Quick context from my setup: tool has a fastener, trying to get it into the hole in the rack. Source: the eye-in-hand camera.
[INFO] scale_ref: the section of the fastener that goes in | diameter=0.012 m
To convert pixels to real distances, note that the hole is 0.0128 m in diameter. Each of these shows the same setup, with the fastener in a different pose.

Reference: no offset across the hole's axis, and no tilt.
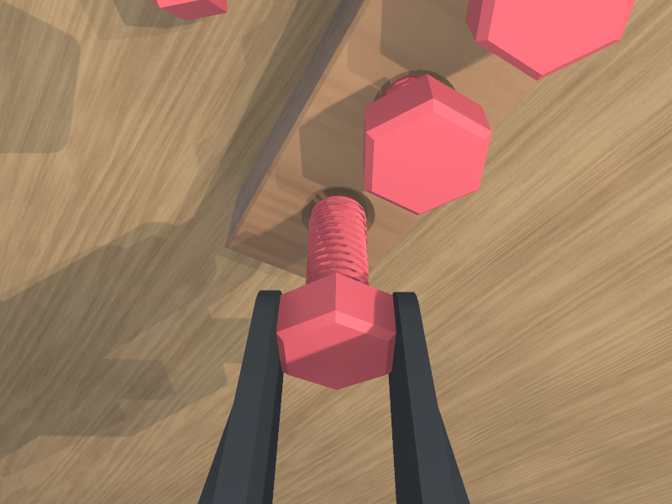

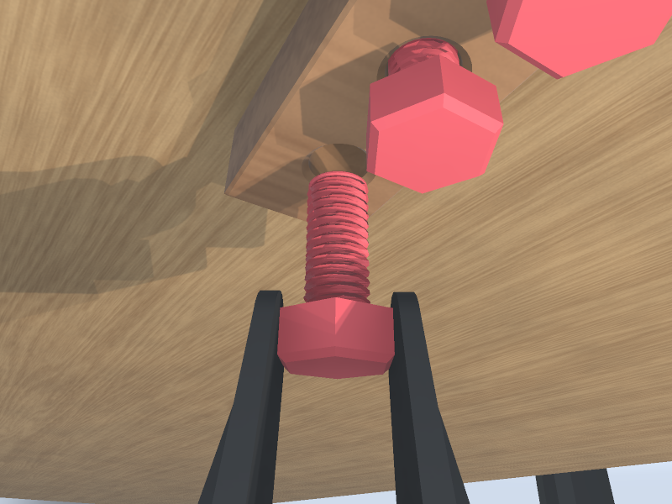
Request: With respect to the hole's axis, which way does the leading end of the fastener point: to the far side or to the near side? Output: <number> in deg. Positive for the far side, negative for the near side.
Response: -6
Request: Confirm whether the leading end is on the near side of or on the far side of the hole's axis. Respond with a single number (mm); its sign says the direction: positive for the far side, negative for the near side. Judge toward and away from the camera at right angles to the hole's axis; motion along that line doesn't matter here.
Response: -2.4
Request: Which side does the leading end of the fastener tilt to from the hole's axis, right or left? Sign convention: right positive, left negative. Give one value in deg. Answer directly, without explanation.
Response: -1
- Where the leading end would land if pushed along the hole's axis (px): (338, 161)

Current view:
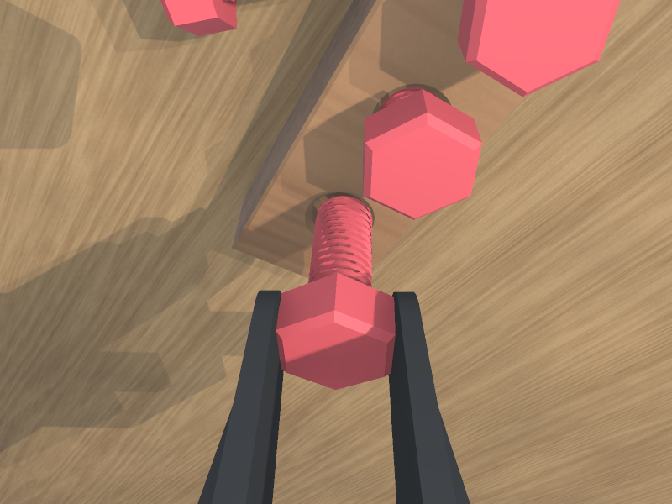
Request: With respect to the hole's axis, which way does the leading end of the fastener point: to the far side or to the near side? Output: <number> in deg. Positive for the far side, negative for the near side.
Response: 0
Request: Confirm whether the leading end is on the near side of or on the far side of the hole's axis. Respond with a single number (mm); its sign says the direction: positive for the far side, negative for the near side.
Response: -4.4
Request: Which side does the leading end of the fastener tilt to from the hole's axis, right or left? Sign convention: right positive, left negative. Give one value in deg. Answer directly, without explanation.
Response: 2
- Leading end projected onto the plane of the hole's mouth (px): (344, 203)

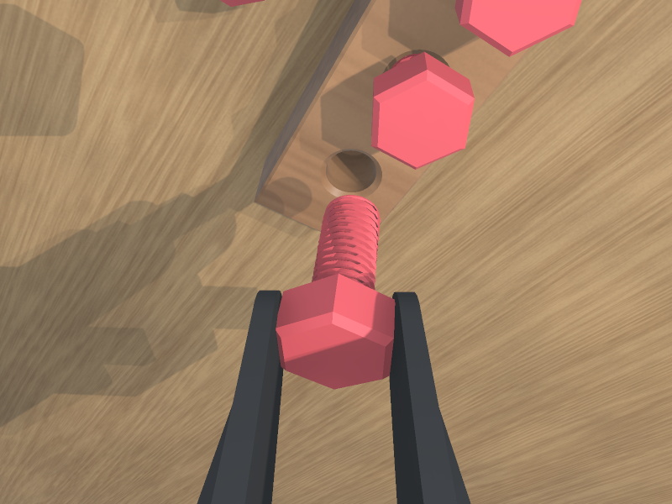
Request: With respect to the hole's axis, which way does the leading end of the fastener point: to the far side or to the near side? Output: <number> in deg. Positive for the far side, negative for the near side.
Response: -1
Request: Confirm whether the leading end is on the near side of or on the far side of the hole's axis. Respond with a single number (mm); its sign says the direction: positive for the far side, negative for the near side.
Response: -5.9
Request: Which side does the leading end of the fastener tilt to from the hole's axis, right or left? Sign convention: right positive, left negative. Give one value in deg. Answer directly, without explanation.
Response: 3
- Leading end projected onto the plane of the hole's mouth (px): (355, 155)

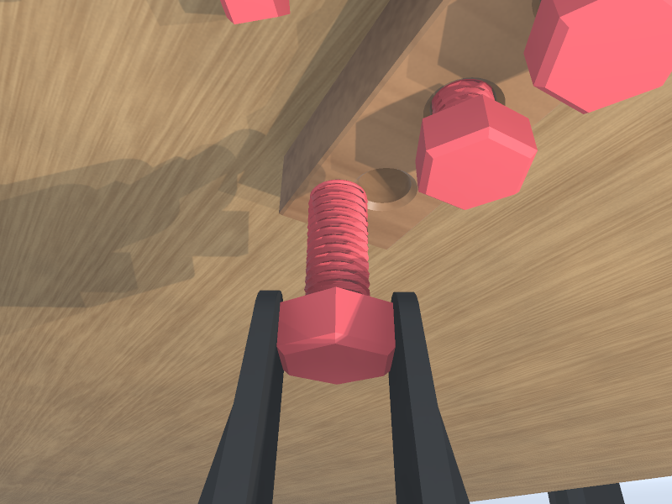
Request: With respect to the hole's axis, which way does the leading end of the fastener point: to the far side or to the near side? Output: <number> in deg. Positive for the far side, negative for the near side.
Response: 0
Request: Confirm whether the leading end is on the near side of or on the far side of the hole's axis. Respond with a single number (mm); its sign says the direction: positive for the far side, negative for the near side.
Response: -12.3
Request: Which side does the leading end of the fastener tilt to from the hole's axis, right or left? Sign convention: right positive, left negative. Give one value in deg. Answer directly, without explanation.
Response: 0
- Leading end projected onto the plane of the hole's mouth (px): (338, 155)

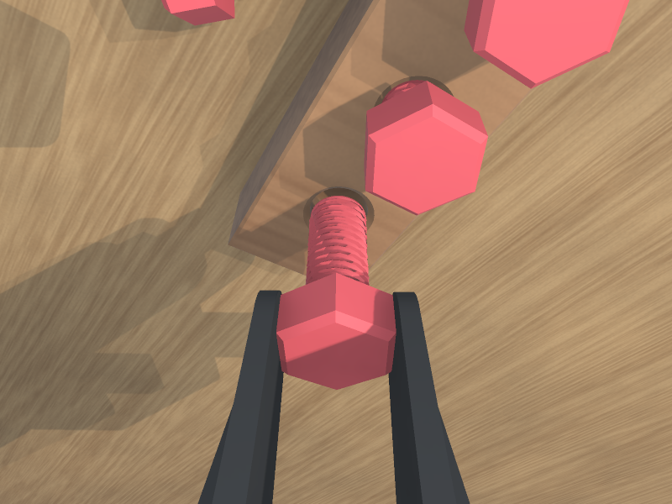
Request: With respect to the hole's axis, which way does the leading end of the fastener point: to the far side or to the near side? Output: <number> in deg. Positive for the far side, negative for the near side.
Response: 0
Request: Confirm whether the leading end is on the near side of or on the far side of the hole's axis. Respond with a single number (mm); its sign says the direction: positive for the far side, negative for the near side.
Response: -2.2
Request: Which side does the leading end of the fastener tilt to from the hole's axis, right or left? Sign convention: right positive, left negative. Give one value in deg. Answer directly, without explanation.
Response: 0
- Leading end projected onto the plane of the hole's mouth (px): (338, 207)

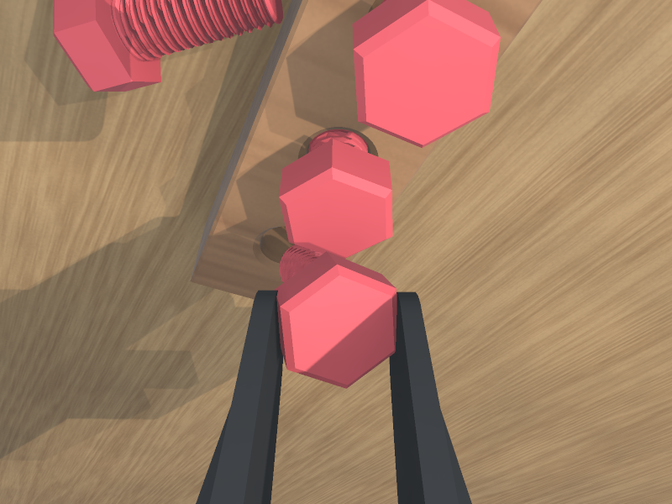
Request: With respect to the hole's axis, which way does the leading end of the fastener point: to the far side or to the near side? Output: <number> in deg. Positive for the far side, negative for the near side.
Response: 33
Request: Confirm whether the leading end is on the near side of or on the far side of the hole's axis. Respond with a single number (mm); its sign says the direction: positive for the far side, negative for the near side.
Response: -0.8
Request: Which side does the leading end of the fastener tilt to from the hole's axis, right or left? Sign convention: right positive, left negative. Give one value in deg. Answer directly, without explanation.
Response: -10
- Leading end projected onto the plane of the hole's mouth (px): (306, 249)

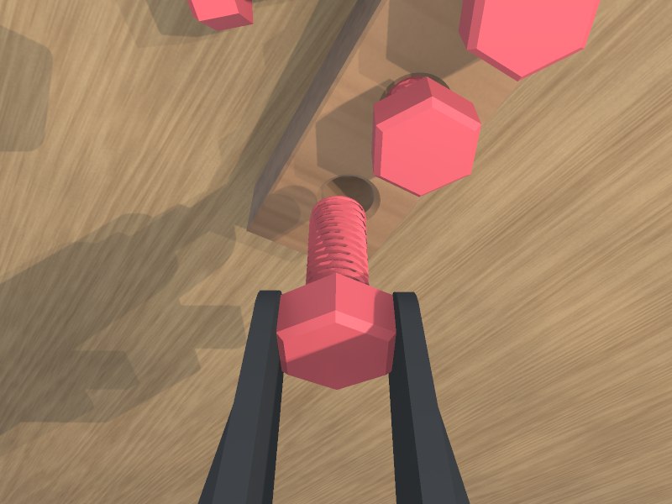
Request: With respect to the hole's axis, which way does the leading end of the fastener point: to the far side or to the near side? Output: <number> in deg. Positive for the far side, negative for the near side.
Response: 0
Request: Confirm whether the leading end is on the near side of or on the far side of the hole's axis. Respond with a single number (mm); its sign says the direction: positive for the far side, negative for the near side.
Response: -6.8
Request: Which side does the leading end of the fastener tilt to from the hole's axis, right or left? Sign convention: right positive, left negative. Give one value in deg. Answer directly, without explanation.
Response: 1
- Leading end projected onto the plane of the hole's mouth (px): (337, 178)
